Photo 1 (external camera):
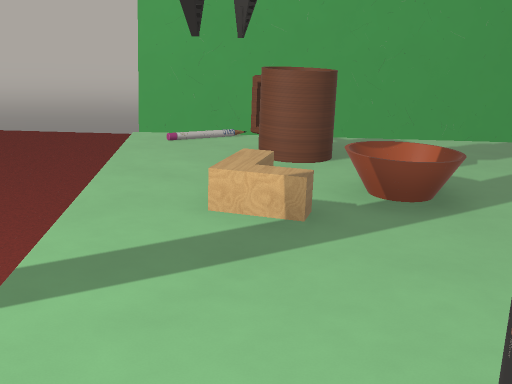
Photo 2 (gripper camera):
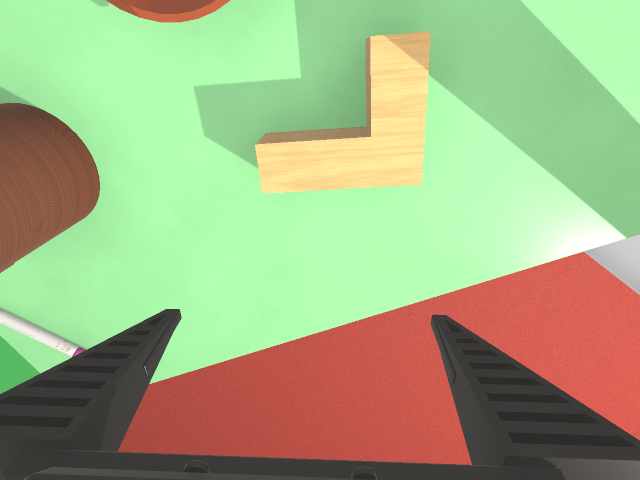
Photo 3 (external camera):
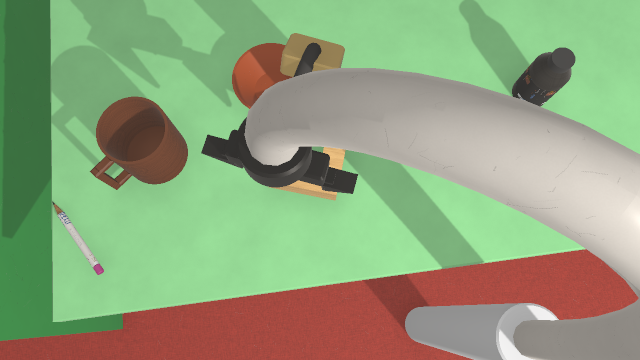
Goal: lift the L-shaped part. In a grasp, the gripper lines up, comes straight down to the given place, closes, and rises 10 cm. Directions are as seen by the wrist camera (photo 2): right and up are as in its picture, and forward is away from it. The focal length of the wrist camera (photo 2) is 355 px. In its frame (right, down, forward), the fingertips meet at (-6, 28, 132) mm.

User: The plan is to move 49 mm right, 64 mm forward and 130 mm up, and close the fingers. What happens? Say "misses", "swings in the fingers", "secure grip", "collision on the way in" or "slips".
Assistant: secure grip

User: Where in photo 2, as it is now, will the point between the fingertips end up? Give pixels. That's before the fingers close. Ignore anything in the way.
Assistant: (398, 55)

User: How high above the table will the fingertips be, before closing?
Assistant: 15 mm
